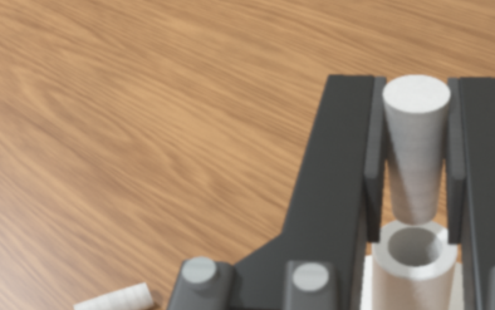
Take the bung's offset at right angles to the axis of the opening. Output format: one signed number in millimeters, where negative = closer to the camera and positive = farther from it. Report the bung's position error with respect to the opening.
4
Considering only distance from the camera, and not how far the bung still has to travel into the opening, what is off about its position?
It is too far from the camera
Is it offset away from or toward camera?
Away
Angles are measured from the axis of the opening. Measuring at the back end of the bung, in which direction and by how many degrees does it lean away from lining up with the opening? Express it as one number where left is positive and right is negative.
+2°
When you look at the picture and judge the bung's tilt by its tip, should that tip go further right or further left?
The tip should go further left.
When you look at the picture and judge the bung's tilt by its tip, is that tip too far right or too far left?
The tip is too far right.
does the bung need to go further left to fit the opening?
no
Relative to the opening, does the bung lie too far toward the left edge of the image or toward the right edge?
It lies too far toward the left edge.
